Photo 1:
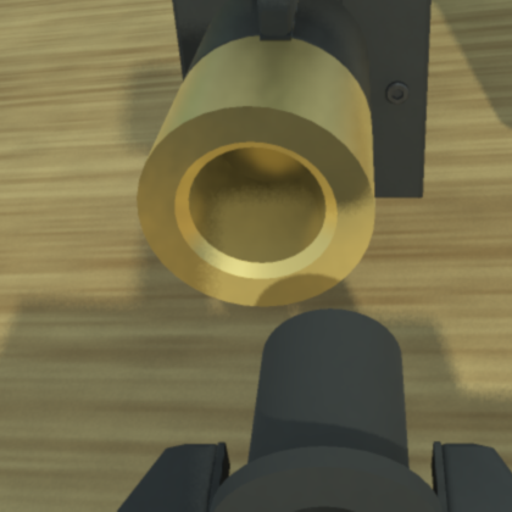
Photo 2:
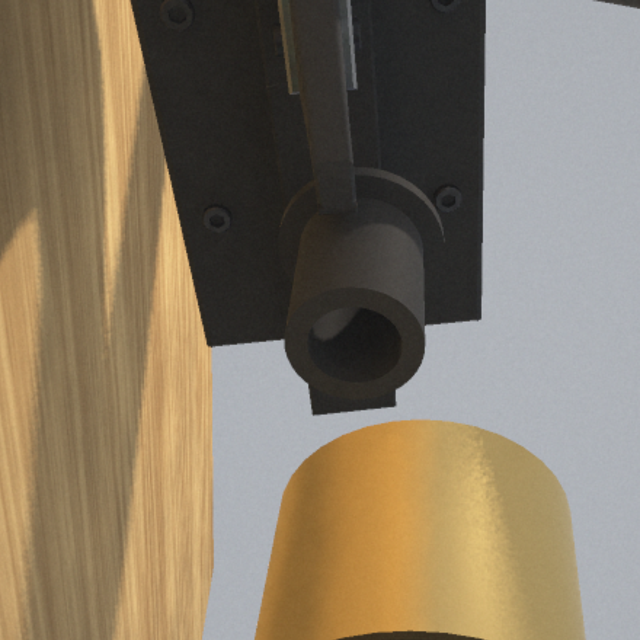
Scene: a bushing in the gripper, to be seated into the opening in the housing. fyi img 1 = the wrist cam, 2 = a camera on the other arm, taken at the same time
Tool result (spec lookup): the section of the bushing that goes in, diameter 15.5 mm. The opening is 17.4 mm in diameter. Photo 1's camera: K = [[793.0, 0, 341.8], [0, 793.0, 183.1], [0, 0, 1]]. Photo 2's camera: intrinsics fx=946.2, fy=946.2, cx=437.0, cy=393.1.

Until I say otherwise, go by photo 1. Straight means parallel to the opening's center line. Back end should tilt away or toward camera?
toward
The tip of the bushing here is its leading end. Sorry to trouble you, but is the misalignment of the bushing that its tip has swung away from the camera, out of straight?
No
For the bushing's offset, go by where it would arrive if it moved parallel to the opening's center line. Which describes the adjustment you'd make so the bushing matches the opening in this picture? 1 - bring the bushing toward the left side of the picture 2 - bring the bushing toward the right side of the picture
1
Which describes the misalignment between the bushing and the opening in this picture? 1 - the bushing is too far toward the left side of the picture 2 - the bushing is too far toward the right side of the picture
2
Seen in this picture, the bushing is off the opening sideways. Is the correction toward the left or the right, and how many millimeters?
Toward the left, 10.8 mm
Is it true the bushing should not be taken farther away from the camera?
Yes
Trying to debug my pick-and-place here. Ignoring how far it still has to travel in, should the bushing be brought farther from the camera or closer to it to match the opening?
Closer
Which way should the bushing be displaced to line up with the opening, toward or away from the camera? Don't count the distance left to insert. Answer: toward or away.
toward
